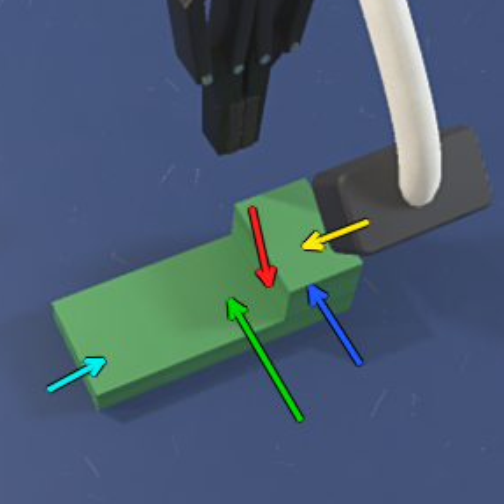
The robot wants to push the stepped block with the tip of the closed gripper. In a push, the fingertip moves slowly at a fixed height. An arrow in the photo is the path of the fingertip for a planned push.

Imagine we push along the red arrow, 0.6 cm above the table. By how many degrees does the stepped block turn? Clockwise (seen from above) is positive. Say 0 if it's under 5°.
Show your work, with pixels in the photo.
The push goes from [252, 209] to [269, 284].
In the photo, it goes mostly down.
The center of mass is at [230, 288]. Projected to the push's height, it's at [229, 297].
The push's line passes right of the center of mass.
Pushing down, right of the center of mass, turns it clockwise.
Answer: 21
